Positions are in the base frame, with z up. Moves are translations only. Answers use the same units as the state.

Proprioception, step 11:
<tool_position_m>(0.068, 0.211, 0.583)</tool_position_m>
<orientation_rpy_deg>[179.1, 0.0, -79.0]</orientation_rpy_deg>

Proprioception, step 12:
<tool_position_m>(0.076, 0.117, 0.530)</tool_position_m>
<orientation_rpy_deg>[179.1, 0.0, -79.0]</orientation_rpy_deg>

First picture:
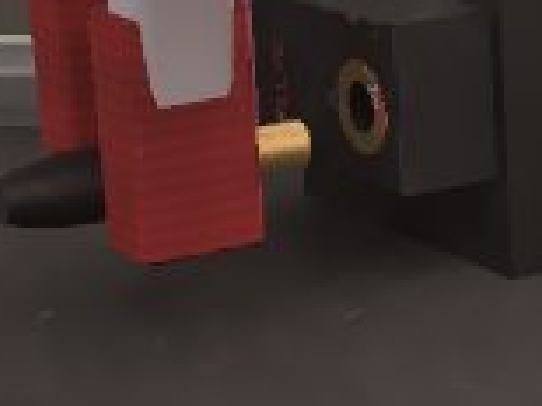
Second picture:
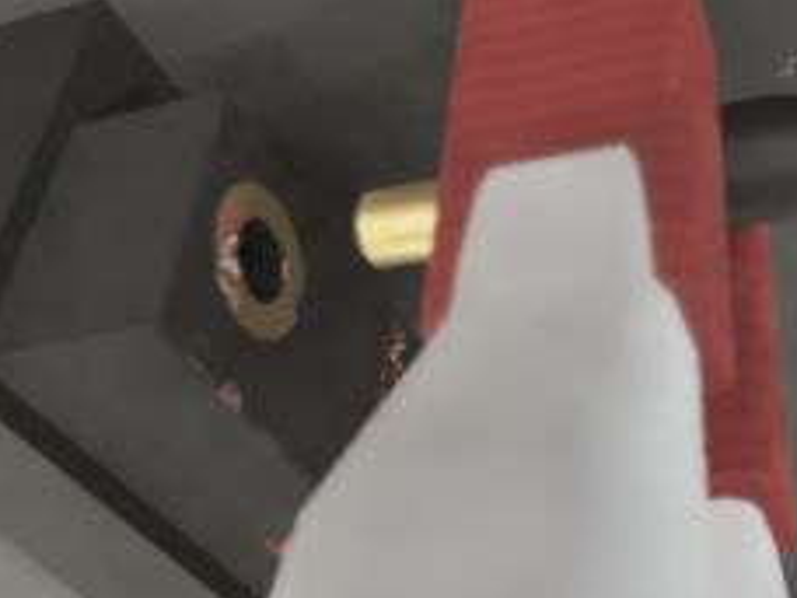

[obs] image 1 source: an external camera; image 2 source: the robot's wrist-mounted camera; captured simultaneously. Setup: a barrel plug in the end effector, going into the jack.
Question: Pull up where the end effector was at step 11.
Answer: (0.068, 0.211, 0.583)
